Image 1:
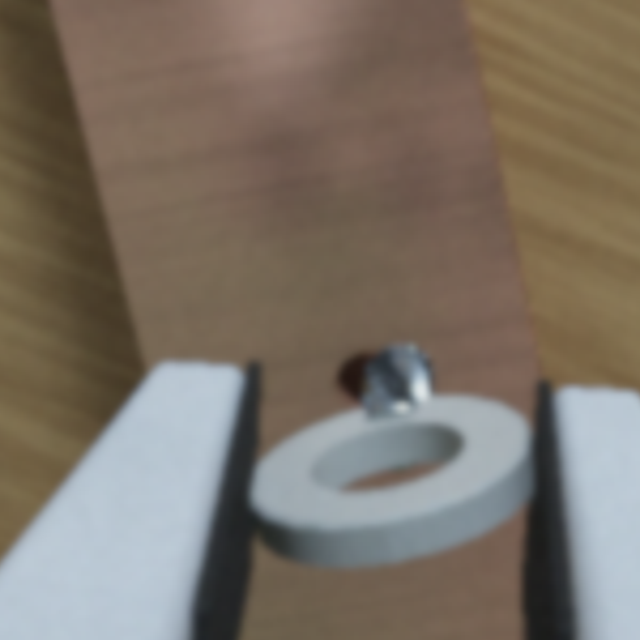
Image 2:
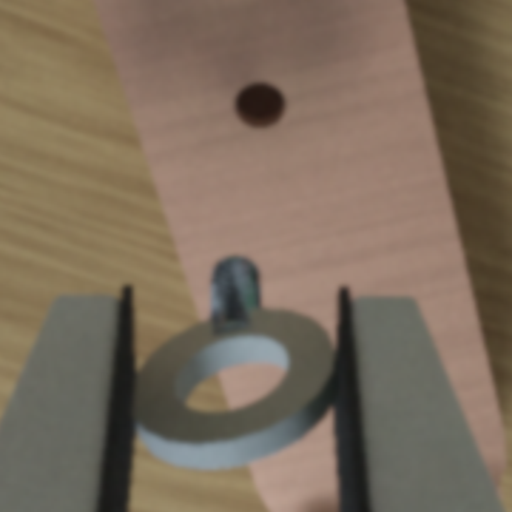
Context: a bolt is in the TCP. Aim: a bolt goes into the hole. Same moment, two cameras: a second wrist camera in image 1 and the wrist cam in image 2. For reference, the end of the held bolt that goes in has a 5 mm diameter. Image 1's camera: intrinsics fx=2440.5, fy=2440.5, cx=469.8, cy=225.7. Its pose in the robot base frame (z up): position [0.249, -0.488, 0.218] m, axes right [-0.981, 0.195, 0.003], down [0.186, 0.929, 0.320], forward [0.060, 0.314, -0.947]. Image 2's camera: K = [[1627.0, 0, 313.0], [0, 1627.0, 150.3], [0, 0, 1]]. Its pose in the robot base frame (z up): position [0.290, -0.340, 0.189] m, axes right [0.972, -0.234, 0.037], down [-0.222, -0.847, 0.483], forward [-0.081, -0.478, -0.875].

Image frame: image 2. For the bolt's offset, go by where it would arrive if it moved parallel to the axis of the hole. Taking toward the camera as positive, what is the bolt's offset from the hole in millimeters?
-8.7 mm
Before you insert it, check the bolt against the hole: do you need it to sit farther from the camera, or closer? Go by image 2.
Closer
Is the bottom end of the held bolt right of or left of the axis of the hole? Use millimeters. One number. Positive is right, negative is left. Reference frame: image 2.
-2.5
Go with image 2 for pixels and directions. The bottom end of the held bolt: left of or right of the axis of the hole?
Left
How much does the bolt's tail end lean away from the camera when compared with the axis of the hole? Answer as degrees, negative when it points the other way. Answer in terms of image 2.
0
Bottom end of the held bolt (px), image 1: (400,374)
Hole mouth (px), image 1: (369,383)
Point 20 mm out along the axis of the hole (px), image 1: (359,488)
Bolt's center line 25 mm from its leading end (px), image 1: (389,525)
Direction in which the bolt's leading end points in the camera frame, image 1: [0.00, -0.32, 0.95]
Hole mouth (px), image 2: (260,105)
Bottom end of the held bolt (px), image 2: (235,274)
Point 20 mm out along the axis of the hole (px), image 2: (261,202)
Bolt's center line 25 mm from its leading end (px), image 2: (235,438)
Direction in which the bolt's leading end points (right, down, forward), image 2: [-0.04, -0.49, 0.87]
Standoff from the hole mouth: 19.2 mm
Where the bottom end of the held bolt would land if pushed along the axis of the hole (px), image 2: (236,177)
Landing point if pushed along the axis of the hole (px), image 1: (406,282)
